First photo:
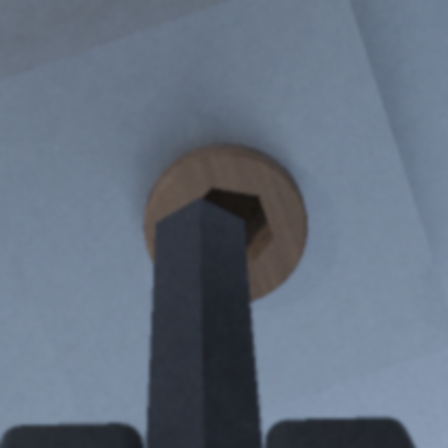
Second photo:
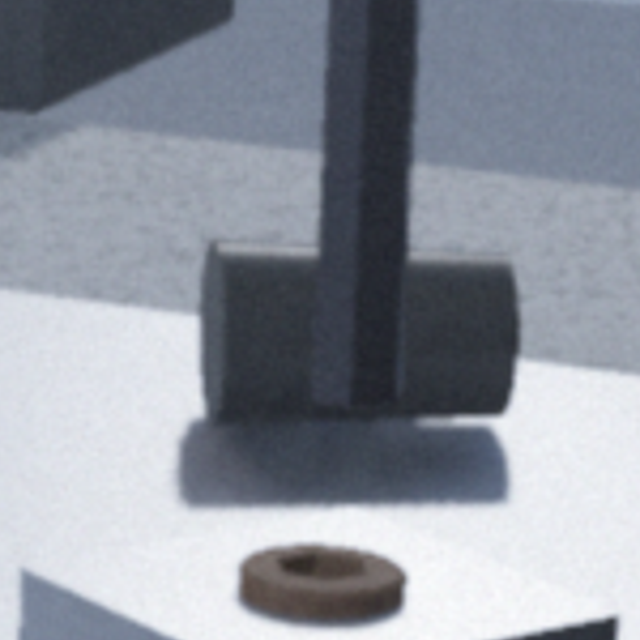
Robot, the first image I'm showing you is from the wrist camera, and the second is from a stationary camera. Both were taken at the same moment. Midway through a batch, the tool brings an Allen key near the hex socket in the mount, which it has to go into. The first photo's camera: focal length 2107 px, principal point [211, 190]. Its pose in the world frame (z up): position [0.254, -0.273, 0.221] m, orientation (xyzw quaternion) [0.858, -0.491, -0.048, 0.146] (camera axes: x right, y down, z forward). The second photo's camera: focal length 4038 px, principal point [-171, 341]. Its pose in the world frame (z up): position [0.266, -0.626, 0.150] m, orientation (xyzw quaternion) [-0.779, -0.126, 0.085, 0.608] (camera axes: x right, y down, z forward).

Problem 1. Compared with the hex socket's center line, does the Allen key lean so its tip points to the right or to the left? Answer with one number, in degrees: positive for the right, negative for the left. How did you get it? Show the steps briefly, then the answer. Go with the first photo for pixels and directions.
Tip at [200, 244]
30 mm back along its center line: [203, 390]
If it were straight, that would be at [225, 394]
The difference has a component of 21.3 px to the left
At about 15.46 px/mm, that's 21.3 / 15.46 = 1.4 mm
Its rear end leans asin(1.4 / 30) = 3° that way, so its tip points to the right
Final answer: 3
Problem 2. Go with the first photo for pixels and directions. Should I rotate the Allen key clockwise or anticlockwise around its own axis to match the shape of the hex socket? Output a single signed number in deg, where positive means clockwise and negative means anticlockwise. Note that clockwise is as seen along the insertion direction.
-18
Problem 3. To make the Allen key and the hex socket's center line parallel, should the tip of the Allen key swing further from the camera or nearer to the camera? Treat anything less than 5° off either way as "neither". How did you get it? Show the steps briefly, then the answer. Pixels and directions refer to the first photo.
If it were straight, the Allen key would be seen about 19° from end-on
It's seen about 18° from end-on
Its rear end leans 19 - 18 = 1° nearer to the camera, so its tip points further from the camera
Final answer: neither
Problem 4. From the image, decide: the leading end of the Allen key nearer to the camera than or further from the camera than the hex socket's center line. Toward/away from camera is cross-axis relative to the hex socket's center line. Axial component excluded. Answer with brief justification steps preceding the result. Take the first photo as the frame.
The first photo: tip at [200, 244], hex socket at [226, 230]
The second photo: tip at [356, 401], hex socket at [323, 566]
Let g be the gap along the axis, d the offset away from the first photo's camera, and s the offset to the right in the first photo
s ≈ -2.3 mm
In the first photo it looks 0.6 mm out along the axis: 0.32 g + 0.95 d + 0.02 s = 0.6
In the second photo it looks 13.6 mm out along the axis: 0.96 g - 0.15 d - 0.25 s = 13.6
Solving: g = 13.0 mm, d = -3.7 mm
Final answer: nearer
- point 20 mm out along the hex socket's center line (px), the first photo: [244, 314]
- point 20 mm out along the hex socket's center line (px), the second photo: [335, 329]
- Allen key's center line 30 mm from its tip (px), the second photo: [373, 36]
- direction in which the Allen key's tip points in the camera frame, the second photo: [-0.02, 0.98, 0.20]
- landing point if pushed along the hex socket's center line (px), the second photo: [348, 553]
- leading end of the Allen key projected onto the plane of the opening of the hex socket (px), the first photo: [191, 194]
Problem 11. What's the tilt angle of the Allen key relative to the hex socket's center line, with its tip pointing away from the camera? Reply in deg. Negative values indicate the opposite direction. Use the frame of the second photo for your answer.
-3
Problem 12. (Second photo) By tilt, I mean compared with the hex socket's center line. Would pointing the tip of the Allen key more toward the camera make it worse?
Yes
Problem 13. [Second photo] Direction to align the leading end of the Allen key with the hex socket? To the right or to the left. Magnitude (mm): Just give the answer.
left, 2.0 mm
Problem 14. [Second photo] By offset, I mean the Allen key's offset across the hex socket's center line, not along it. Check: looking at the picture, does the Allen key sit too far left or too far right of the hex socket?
Too far right
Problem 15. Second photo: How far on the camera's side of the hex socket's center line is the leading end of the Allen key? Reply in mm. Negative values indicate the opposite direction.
-4.0
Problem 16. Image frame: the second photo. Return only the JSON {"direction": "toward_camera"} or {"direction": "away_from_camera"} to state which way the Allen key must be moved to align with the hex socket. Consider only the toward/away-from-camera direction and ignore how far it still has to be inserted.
{"direction": "toward_camera"}
